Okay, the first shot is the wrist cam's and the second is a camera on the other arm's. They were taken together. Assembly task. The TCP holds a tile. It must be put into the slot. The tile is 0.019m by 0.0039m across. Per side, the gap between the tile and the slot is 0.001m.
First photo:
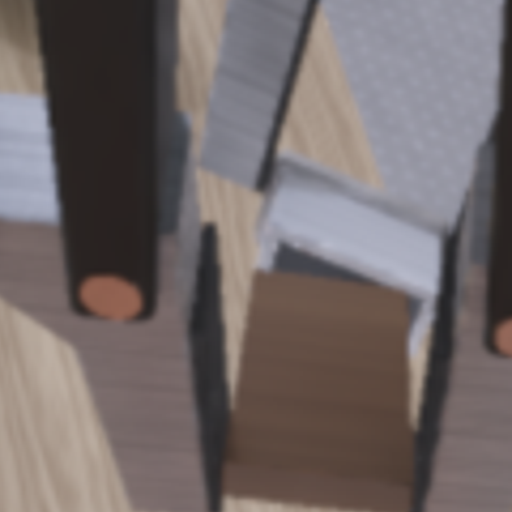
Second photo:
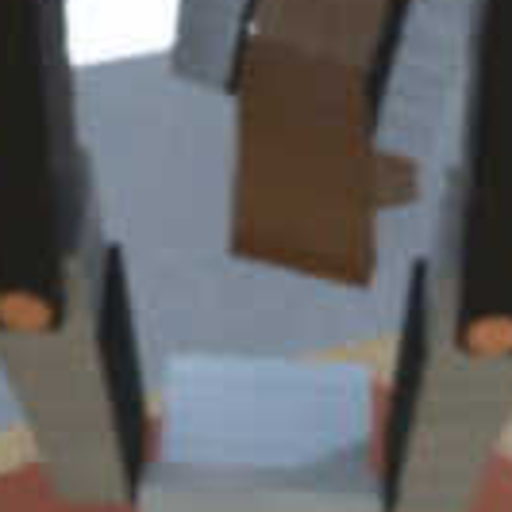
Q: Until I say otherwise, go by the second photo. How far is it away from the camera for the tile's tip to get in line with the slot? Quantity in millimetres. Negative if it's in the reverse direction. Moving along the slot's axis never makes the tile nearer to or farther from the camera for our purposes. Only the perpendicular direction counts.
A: 5.9
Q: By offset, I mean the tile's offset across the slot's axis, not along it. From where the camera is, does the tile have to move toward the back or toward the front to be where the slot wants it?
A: back
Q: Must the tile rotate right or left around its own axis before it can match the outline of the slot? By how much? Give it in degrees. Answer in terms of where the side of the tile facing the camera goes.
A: Left, 13°
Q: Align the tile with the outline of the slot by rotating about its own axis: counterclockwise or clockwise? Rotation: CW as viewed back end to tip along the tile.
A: Clockwise
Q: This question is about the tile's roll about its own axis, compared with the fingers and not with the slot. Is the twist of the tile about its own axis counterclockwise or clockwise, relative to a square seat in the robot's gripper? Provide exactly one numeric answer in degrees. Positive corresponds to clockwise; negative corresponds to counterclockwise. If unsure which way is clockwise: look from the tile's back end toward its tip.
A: 3
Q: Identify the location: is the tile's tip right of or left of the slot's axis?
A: Right
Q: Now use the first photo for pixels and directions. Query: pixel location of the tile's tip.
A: (329, 294)
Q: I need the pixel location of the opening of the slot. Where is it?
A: (345, 293)
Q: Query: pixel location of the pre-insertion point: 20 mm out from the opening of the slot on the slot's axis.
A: (337, 356)
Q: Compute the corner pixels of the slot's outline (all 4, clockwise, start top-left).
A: (278, 240), (424, 301), (407, 342), (265, 285)
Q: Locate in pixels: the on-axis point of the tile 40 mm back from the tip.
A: (319, 456)
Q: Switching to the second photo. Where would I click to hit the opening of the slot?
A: (270, 390)
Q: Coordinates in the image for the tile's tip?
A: (302, 260)
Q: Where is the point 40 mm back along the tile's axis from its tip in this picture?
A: (302, 90)
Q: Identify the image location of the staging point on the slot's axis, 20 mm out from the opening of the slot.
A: (276, 290)
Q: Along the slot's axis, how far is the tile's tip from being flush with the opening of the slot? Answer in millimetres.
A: 18.0 mm
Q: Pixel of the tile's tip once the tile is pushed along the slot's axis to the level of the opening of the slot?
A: (298, 351)
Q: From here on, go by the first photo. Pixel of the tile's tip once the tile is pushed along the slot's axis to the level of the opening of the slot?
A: (336, 240)
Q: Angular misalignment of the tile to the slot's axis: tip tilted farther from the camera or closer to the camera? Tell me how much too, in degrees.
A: 0°
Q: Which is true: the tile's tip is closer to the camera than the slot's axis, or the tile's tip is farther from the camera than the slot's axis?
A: Closer
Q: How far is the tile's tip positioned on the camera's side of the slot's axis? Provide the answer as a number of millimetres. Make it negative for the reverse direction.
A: 6.4
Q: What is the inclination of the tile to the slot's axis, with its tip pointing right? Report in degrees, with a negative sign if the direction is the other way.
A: -2
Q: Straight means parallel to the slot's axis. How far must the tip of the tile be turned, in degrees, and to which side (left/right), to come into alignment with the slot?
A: 2 degrees, right
